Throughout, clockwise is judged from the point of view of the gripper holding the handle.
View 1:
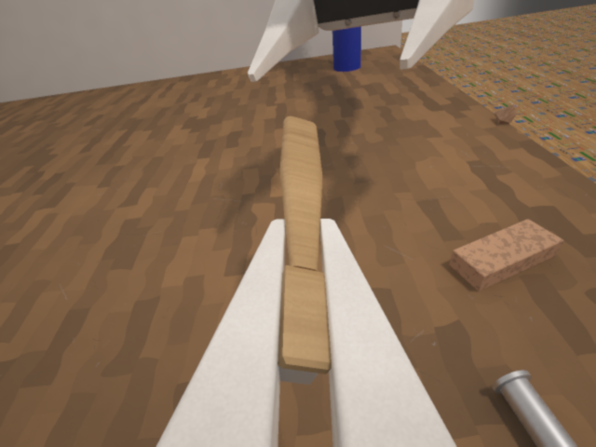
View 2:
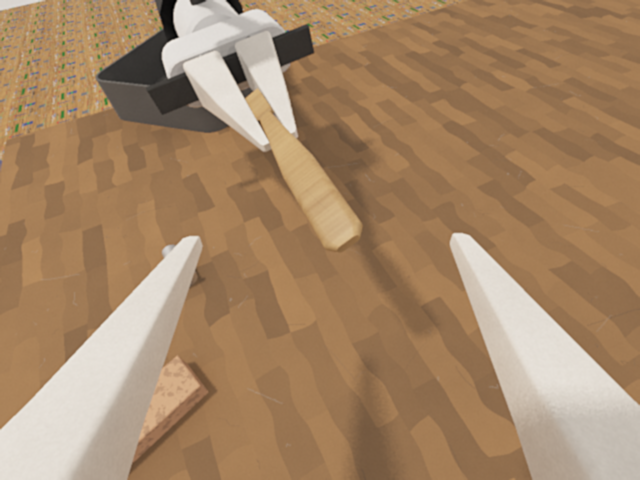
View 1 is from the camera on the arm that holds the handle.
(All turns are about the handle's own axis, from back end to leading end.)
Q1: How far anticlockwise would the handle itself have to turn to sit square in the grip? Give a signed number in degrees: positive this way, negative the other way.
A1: 18
